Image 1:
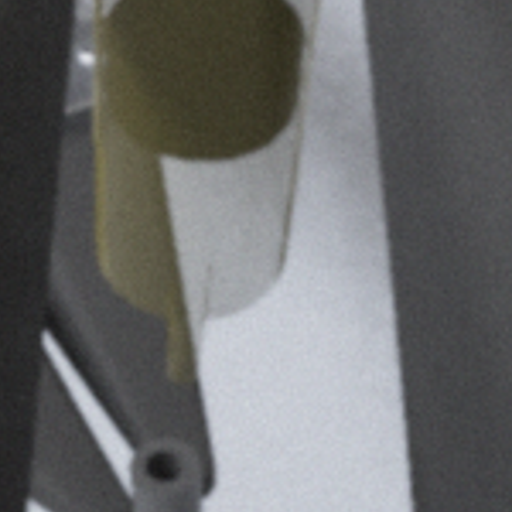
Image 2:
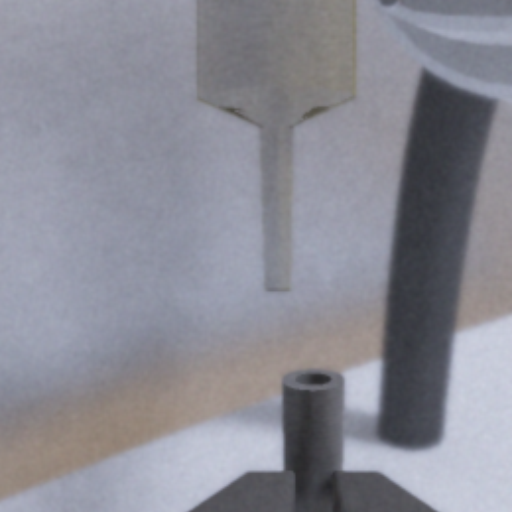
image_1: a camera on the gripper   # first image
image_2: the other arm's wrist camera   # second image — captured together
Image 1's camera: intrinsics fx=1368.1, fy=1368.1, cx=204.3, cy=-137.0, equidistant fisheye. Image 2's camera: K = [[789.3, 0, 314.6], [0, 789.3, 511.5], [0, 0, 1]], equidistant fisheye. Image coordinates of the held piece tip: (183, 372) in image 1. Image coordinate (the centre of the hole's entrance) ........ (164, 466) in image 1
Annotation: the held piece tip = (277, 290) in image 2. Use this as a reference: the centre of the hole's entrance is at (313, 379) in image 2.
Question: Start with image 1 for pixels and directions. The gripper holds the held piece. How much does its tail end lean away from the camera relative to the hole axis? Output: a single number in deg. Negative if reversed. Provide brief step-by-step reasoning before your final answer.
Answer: If it were straight, the held piece would be seen about 40° from end-on
It's seen about 33° from end-on
Its tail end leans 40 - 33 = 7° nearer to the camera, so its leading end points further from the camera
=> -7
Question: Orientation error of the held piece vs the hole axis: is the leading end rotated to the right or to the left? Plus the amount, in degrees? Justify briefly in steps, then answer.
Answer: Leading end at (183, 372)
30 mm back along its center line: (196, 165)
If it were straight, that would be at (171, 134)
The difference has a component of 22.6 px to the right
At about 12.56 px/mm, that's 22.6 / 12.56 = 1.8 mm
Its tail end leans asin(1.8 / 30) = 3° that way, so its leading end points to the left
=> 3° left
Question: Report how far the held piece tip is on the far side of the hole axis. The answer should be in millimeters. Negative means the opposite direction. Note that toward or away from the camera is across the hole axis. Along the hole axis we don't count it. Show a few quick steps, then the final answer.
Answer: Image 1: leading end at (183, 372), hole at (164, 466)
Image 2: leading end at (277, 290), hole at (313, 379)
Let g be the gap along the axis, d the offset away from image 1's camera, and s the offset to the right in image 1
s ≈ 2.4 mm
In image 1 it looks 8.9 mm out along the axis: 0.59 g + 0.81 d - 0.01 s = 8.9
In image 2 it looks 9.2 mm out along the axis: 0.94 g - 0.31 d + 0.14 s = 9.2
Solving: g = 10.5 mm, d = 3.3 mm
=> 3.3
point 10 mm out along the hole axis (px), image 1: (160, 404)
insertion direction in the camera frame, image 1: [0.02, 0.88, 0.48]
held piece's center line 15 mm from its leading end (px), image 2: (276, 145)
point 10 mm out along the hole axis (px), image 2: (313, 290)
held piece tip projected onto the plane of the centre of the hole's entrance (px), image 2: (279, 385)
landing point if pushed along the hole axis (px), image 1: (187, 438)
